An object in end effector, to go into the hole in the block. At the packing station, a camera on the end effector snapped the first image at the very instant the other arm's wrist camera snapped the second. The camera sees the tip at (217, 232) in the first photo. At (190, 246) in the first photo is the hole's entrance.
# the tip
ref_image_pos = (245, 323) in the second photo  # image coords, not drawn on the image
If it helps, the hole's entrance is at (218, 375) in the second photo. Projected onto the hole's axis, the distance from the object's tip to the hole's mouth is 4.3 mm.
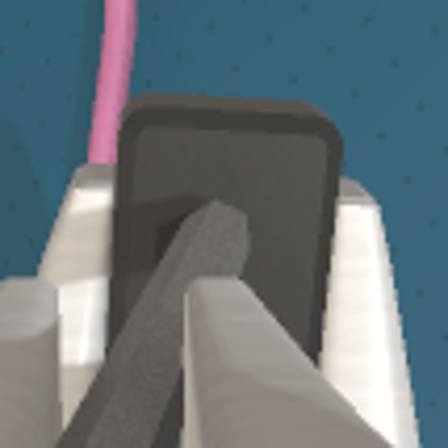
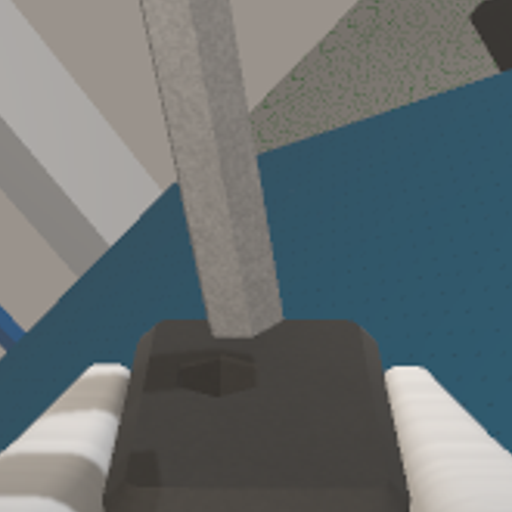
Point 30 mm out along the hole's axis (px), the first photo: (204, 312)
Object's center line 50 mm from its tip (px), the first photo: (148, 382)
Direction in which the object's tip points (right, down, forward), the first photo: [0.20, -0.35, 0.92]
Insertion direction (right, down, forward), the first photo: [0.02, -0.31, 0.95]
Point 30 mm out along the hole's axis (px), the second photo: (213, 50)
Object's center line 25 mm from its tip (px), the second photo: (195, 61)
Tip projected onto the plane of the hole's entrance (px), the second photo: (245, 363)
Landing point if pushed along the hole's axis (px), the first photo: (215, 225)

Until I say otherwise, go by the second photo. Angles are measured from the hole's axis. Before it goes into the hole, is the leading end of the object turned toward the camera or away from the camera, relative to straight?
away

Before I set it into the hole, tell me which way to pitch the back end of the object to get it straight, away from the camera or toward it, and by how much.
Away from the camera by 2.8°

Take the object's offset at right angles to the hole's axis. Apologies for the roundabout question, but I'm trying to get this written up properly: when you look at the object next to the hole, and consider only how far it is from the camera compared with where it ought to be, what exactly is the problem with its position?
It's too far from the camera

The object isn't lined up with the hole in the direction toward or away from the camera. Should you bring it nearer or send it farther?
Nearer

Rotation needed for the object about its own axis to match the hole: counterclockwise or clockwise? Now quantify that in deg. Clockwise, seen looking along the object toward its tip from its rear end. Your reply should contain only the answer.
Clockwise, 10.6°

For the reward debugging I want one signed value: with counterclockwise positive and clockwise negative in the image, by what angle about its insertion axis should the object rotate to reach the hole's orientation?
-10.6°

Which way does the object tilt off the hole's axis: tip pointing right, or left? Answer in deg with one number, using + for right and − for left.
9.9

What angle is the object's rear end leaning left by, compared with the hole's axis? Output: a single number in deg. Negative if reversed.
9.9
